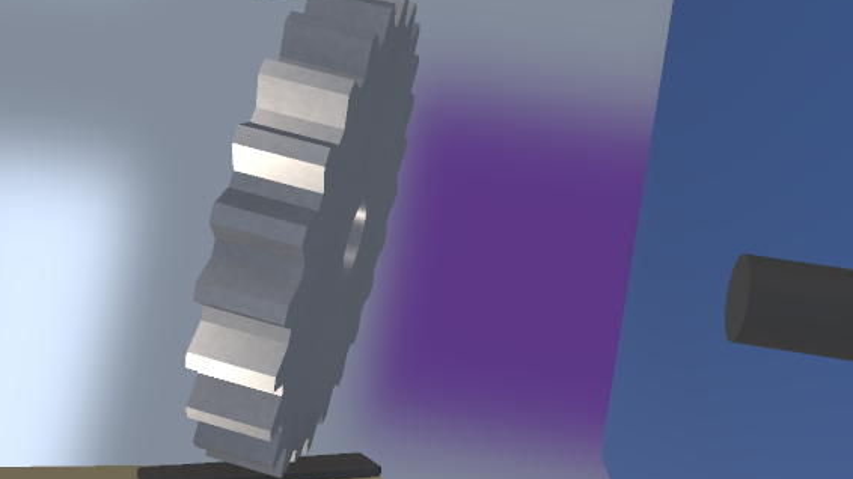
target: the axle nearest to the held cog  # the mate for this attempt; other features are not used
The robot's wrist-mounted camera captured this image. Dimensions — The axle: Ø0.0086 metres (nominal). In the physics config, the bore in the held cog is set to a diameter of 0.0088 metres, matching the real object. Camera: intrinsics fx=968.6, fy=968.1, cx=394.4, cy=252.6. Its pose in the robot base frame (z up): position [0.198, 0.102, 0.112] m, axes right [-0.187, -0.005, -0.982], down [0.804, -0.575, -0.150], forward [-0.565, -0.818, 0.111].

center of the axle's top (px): [736, 297]
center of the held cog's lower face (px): [354, 240]
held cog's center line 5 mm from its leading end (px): [310, 228]
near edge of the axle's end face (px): [748, 299]
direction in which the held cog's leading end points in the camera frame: [0.96, 0.26, -0.11]
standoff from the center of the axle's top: 38.6 mm
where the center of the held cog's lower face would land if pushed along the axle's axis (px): [718, 295]
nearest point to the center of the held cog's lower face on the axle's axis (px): [342, 237]
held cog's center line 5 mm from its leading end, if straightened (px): [309, 233]
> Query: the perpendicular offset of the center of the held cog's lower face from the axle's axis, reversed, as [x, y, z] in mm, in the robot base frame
[4.6, 6.6, 0.0]
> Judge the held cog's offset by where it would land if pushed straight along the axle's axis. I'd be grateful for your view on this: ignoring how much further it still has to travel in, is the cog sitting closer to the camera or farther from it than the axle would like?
farther
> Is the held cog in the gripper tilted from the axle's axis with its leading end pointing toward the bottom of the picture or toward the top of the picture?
down
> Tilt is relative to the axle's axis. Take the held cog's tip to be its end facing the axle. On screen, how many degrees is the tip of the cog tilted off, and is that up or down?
6°, down
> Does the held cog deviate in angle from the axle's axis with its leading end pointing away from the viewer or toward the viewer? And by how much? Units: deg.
0°
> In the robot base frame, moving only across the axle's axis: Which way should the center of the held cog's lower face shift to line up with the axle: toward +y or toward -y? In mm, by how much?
+y, 6.6 mm
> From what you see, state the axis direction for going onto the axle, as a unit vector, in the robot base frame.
[0.00, 0.00, -1.00]
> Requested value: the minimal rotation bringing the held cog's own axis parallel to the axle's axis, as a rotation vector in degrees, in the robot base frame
[4, 5, 0]
